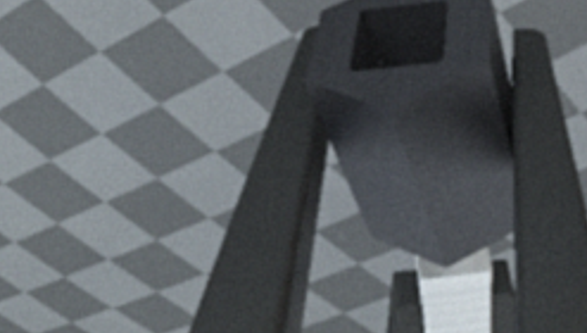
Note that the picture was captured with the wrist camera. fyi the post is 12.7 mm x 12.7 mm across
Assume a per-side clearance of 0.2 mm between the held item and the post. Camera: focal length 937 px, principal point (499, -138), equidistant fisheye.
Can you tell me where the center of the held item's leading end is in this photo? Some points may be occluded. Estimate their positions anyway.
(450, 196)
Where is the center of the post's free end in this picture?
(451, 246)
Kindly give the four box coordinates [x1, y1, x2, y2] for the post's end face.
[412, 213, 492, 280]
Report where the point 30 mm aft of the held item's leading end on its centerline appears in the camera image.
(409, 65)
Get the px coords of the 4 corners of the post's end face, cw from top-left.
(412, 221), (481, 213), (492, 271), (420, 280)
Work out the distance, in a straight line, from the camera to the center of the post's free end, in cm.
17.2 cm
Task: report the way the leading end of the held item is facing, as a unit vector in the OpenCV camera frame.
[0.16, 0.85, 0.51]
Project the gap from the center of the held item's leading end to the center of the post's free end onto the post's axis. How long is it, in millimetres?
19 mm
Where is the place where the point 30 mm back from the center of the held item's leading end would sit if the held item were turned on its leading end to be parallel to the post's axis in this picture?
(445, 74)
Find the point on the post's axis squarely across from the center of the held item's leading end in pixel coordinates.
(448, 187)
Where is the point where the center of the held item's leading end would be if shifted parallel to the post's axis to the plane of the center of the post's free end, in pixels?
(453, 255)
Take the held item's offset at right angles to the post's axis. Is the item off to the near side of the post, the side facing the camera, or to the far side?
near
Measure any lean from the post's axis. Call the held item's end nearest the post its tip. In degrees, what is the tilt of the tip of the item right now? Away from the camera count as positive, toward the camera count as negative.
-4.8°
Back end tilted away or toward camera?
away
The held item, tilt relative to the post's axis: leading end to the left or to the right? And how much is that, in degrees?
Right, 9.8°
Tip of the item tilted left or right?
Right
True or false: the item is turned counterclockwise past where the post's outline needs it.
False
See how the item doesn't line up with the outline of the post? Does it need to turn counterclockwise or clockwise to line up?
counterclockwise
